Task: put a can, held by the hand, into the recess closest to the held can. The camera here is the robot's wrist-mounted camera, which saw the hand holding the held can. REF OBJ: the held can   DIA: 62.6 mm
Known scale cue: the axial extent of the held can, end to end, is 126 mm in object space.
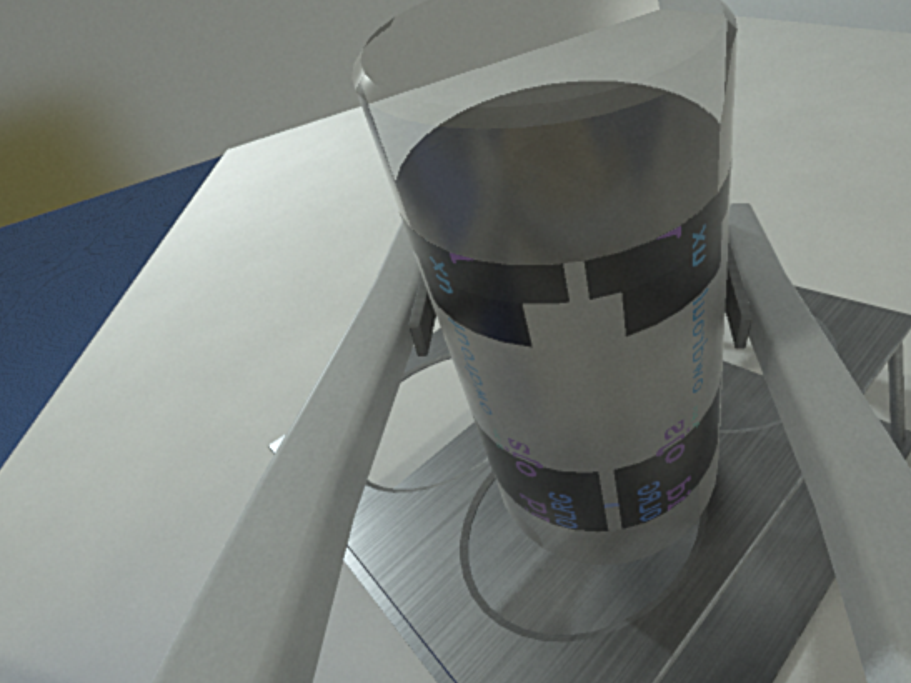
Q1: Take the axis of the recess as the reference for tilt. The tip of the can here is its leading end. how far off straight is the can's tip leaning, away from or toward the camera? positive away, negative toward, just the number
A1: +13°
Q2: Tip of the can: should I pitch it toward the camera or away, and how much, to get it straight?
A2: Toward, 13°
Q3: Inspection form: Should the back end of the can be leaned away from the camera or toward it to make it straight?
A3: The back end should be leaned 13° away from the camera.
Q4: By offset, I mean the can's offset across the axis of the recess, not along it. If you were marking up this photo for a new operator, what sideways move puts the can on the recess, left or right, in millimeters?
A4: Left, 11.9 mm
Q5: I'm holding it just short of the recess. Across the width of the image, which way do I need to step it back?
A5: To the left.
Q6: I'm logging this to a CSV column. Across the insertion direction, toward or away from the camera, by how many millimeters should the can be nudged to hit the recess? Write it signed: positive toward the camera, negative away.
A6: 7.3
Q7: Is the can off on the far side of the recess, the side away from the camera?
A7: Yes
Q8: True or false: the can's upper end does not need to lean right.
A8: true
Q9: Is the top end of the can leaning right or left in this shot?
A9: Right.
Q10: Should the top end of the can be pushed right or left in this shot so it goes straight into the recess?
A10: Left.
